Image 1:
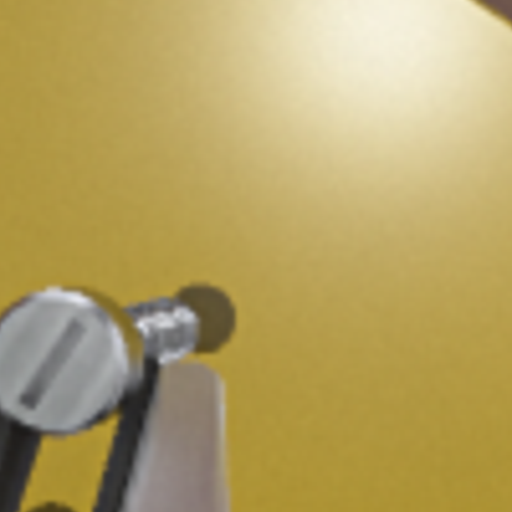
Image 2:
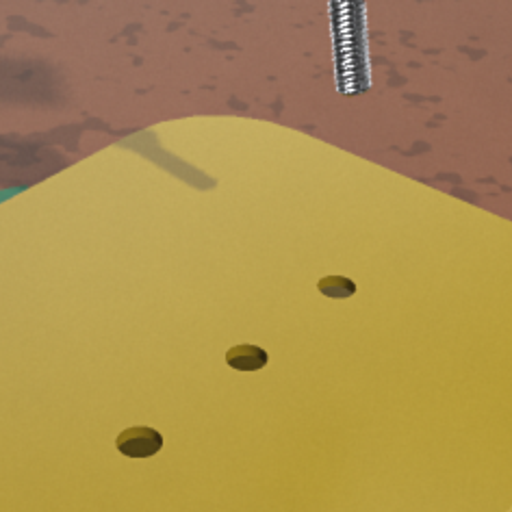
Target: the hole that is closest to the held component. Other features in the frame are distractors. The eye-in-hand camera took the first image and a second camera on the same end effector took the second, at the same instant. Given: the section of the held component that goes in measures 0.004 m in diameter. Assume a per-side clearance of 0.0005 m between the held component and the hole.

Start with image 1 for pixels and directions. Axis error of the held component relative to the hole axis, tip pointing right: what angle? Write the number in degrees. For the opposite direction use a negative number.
+10.2

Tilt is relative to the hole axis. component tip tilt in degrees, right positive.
10.2

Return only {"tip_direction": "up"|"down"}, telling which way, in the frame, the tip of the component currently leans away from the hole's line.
{"tip_direction": "down"}

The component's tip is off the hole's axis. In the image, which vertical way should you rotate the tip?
Up

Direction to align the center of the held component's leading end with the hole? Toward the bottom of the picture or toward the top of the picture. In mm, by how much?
2.2 mm down

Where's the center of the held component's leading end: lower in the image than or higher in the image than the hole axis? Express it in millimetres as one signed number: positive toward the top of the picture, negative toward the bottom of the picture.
+2.2
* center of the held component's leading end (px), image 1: x=167, y=329
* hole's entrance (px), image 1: x=200, y=319
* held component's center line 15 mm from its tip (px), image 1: x=94, y=351
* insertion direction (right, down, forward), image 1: [-0.08, -0.10, 0.99]
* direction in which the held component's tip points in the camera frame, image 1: [0.09, -0.06, 0.99]
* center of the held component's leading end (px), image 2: x=354, y=88
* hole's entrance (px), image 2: x=336, y=286
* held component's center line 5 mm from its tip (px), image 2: x=350, y=43
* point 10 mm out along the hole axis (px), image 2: x=343, y=216
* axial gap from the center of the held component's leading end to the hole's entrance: 24.6 mm
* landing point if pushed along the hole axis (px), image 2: x=335, y=276
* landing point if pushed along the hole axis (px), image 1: x=197, y=287
